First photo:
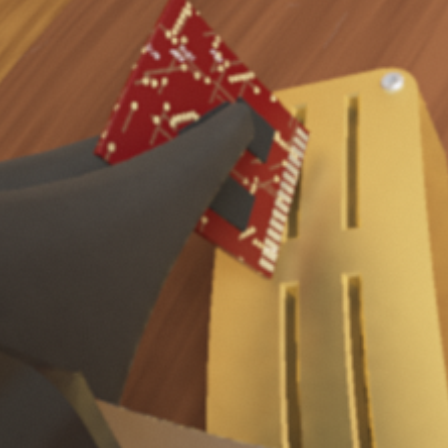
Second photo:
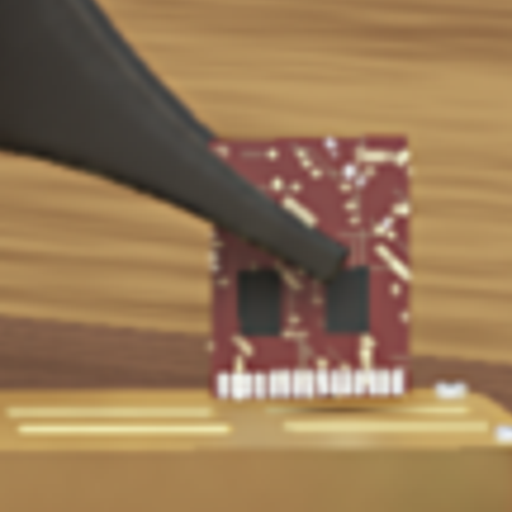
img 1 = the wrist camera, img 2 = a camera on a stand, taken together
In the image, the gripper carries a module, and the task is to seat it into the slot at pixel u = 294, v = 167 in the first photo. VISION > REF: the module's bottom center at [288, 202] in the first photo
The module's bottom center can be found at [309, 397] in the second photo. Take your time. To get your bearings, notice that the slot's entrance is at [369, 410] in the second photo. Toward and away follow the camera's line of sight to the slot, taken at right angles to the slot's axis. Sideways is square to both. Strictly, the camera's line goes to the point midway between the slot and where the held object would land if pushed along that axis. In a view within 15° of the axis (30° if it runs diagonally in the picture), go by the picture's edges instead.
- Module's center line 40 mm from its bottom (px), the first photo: [143, 72]
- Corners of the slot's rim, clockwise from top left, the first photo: [295, 107], [305, 105], [296, 236], [285, 237]
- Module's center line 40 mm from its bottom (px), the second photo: [308, 149]
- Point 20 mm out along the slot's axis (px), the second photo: [377, 288]
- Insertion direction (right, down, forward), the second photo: [-0.02, 0.95, 0.30]
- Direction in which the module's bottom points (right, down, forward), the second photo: [0.02, 1.00, 0.08]
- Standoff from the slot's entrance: 0.23 cm
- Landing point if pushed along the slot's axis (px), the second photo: [309, 411]
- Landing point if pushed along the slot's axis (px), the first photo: [293, 209]
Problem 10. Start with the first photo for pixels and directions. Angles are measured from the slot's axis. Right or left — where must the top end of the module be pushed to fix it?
It must be pushed to the right.
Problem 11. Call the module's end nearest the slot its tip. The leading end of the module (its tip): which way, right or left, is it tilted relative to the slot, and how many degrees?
Right, 11°
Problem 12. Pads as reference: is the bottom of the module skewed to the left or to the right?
Right
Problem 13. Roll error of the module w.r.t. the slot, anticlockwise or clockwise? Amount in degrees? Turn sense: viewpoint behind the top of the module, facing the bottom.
Clockwise, 14°
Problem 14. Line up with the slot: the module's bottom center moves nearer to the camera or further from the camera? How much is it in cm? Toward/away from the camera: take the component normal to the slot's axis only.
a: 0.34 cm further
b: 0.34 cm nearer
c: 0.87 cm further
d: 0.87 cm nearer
c
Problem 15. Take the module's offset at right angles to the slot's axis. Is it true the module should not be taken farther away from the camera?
No
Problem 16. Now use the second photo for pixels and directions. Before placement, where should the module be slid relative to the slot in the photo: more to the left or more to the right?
It should be slid more to the right.
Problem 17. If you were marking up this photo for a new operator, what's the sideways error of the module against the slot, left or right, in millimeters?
Left, 9.8 mm
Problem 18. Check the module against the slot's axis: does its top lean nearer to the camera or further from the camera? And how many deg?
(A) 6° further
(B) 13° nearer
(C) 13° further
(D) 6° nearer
C
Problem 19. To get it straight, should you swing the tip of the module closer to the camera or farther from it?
farther
